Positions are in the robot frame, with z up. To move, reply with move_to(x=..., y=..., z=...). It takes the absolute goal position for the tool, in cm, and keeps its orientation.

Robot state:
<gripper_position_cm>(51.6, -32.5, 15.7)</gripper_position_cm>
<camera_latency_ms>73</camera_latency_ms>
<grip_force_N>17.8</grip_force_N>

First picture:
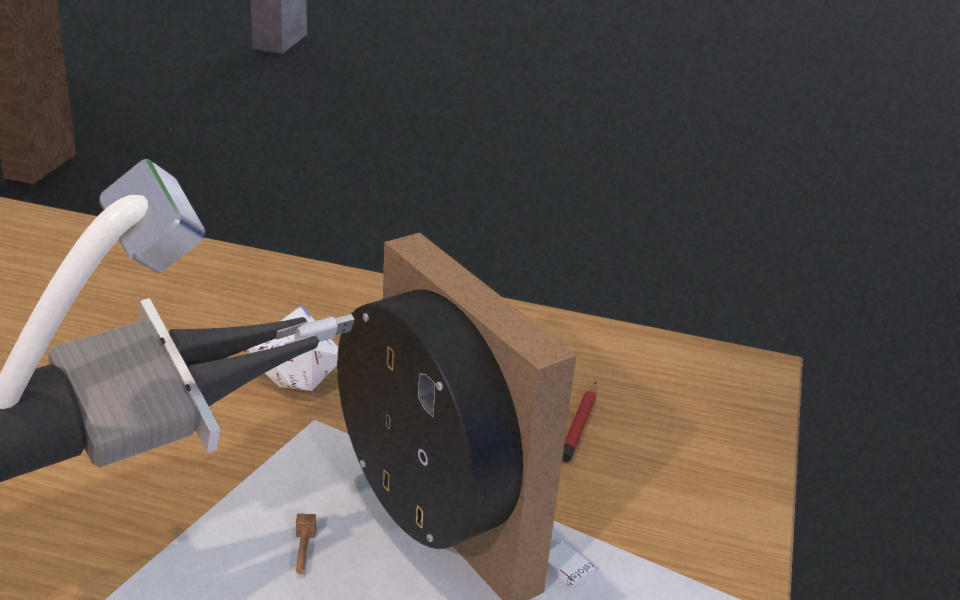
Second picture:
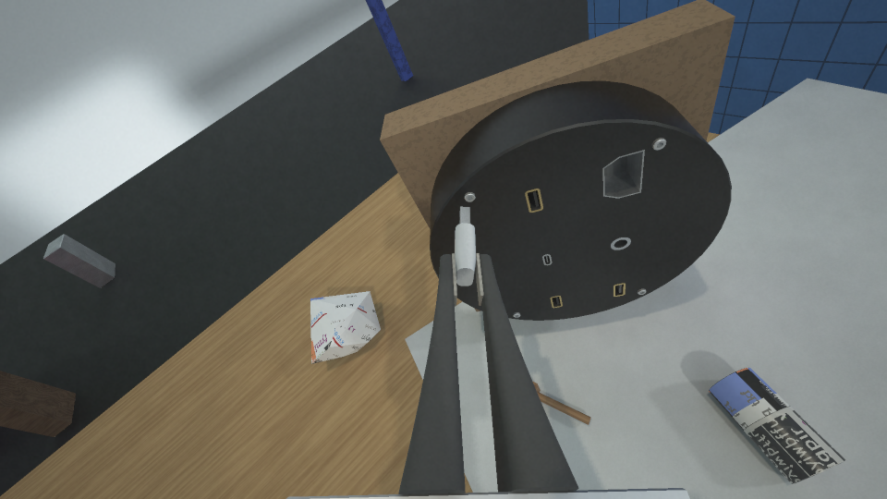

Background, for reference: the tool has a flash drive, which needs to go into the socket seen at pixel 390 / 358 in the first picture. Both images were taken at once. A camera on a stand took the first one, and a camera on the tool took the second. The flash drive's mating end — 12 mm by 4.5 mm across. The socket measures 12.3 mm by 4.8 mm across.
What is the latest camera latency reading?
73 ms
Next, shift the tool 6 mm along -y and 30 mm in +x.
move_to(x=54.6, y=-33.1, z=15.7)
